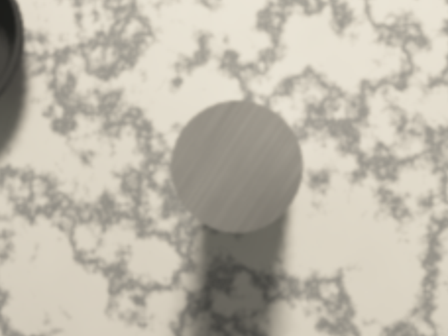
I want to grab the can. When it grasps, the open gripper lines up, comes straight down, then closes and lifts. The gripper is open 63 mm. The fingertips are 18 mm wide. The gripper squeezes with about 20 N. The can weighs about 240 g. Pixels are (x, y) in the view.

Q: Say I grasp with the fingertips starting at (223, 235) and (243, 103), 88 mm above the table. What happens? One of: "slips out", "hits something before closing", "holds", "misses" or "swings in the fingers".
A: holds
